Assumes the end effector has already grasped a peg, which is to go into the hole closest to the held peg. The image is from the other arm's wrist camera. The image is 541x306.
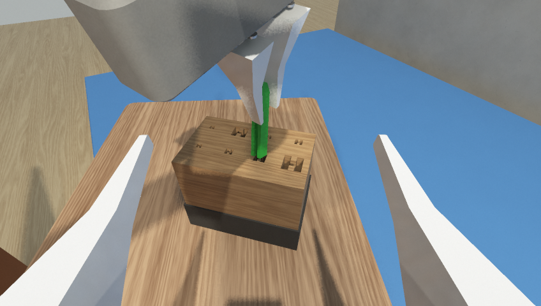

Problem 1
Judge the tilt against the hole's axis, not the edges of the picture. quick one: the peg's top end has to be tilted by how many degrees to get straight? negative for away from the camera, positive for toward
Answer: +15.4°

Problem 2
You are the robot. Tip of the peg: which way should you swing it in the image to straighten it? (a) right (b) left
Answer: a

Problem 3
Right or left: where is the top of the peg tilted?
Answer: right
